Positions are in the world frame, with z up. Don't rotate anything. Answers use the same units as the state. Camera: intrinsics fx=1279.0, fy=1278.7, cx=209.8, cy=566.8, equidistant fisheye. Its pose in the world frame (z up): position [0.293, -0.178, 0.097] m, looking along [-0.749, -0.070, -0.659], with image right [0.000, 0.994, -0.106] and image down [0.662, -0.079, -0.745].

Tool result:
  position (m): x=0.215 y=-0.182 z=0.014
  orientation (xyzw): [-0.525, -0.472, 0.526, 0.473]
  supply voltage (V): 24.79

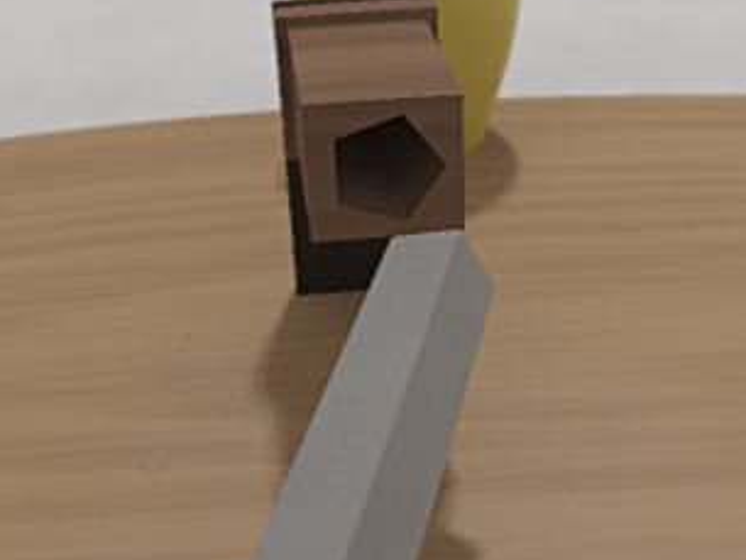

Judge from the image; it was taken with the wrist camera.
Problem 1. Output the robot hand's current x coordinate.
0.215
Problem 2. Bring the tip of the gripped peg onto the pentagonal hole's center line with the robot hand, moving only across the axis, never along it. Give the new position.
x=0.215 y=-0.187 z=0.024
